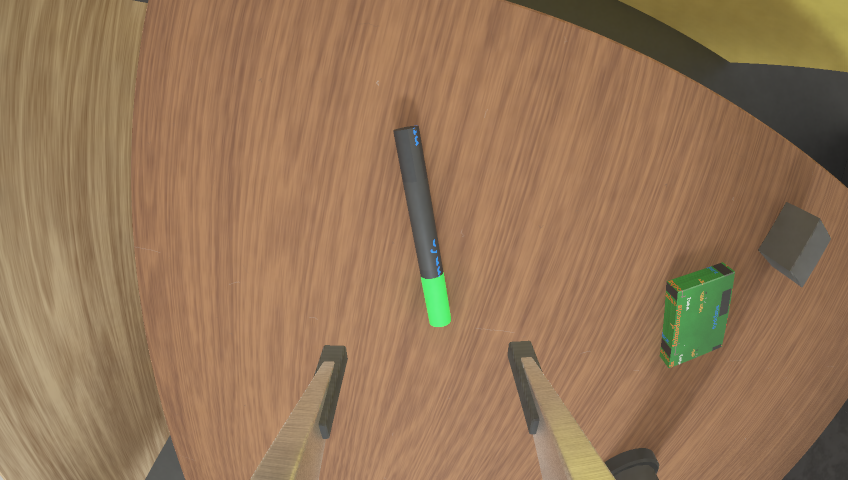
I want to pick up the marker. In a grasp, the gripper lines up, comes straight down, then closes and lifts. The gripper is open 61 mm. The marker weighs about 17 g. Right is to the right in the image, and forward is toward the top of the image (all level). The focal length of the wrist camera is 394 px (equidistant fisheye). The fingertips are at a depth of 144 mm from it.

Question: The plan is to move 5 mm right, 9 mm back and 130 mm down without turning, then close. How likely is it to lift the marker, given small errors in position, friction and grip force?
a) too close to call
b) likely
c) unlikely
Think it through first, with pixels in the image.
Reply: Open fingertips: [387, 242] and [477, 240]
Their height above the table: 3 mm
Way in: clear.
The fingers overlap it by 13 mm from their tips.
Width at the pads: 16 mm
Once gripped, the pads press on it about 10° from head-on.
Weight: about 17 g
Center of mass: [424, 233], 8 mm horizontally from the middle of where it's gripped
The pads can hold that.
Answer: b

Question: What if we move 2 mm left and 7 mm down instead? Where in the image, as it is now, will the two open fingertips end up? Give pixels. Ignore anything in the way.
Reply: [346, 340] and [500, 337]

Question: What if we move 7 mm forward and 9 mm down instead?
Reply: [348, 324] and [505, 320]

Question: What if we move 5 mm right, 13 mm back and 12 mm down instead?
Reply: [366, 360] and [510, 356]

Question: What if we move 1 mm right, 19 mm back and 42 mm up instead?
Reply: [340, 471] and [525, 466]

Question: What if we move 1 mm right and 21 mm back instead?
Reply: [354, 390] and [503, 387]

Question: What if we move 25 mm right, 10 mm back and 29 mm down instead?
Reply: [415, 331] and [546, 325]

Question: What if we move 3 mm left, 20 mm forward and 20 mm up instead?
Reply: [322, 340] and [518, 336]
